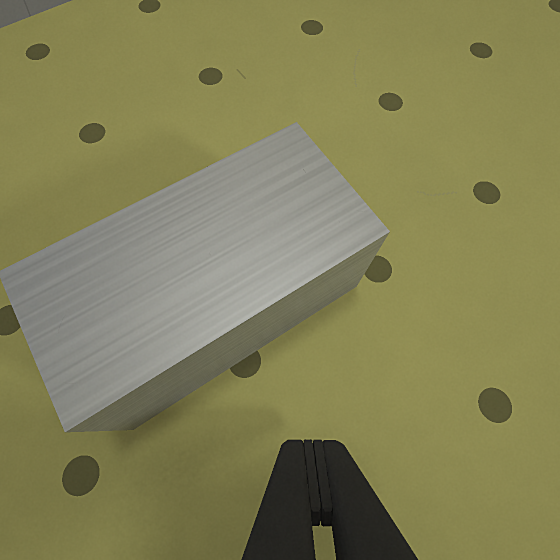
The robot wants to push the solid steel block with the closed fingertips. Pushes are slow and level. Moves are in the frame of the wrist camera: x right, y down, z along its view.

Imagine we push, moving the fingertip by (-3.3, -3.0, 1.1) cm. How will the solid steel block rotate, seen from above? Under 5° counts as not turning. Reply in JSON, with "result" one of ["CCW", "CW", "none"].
{"result": "CW"}
